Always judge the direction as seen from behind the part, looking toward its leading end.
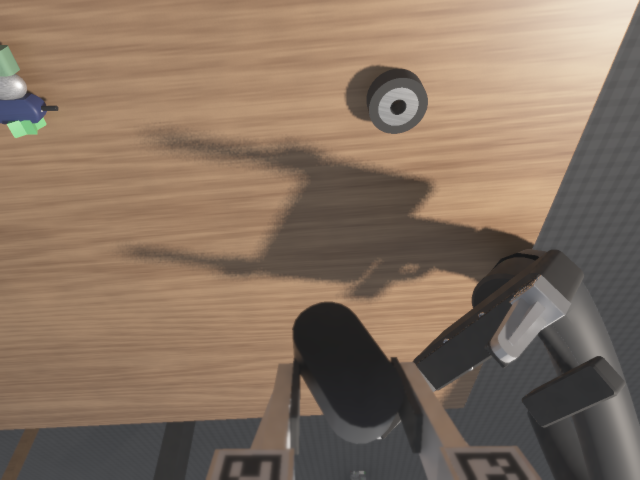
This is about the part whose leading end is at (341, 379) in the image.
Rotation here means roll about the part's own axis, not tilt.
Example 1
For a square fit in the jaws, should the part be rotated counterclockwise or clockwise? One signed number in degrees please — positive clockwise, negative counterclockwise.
29.5

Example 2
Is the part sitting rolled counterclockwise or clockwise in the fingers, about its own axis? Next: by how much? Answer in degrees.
counterclockwise, 29.5 deg
